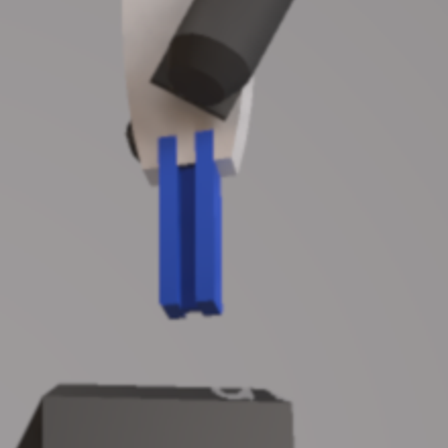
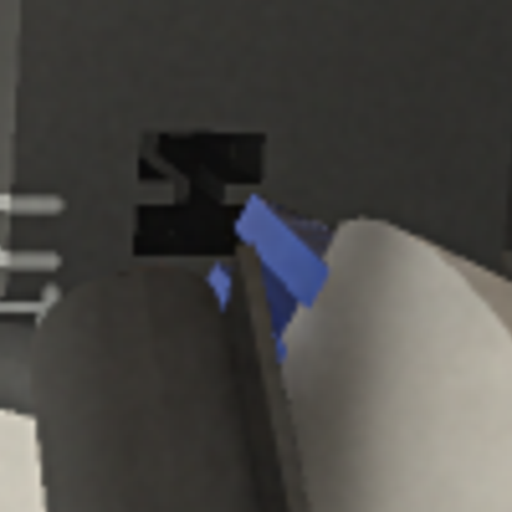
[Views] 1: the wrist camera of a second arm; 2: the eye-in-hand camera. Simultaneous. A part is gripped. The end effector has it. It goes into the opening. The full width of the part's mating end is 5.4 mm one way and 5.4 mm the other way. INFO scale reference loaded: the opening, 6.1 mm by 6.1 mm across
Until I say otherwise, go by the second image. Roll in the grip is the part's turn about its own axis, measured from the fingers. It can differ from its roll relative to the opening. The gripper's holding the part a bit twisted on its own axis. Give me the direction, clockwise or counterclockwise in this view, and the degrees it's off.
Clockwise, 24°
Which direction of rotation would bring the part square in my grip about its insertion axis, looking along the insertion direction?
Counterclockwise
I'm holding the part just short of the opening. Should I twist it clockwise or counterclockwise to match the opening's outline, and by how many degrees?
Counterclockwise, 24 degrees.
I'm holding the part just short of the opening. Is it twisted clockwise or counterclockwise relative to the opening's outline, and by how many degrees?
Clockwise, 24 degrees.
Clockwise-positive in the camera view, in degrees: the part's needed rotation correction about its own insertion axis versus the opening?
-24°
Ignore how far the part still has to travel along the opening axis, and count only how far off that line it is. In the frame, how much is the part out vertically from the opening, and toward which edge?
1.4 mm, toward the bottom edge
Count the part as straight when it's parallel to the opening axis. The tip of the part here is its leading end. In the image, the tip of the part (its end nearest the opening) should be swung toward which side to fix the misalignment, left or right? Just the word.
left
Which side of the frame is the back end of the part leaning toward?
Left
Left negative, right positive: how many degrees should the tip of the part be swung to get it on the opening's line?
-4°
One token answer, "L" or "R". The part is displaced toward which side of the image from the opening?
R
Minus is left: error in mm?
0.9 mm
